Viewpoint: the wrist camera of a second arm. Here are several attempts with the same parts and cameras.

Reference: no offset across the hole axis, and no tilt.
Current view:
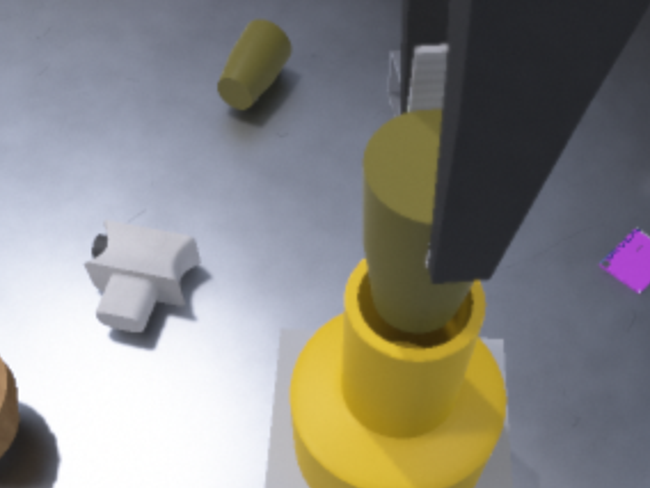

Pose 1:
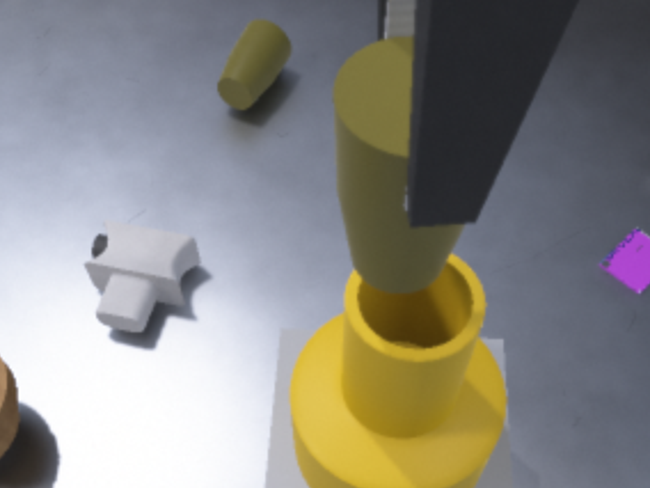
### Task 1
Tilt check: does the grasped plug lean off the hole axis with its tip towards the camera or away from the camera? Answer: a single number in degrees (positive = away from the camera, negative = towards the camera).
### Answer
0
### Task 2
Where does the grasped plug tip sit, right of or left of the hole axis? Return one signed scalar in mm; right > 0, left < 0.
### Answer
-5.6
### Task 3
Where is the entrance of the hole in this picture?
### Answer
(415, 298)
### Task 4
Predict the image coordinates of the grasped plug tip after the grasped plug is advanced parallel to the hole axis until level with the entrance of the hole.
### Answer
(391, 301)
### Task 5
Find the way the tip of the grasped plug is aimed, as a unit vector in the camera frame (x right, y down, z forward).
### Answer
[-0.01, 0.49, 0.87]
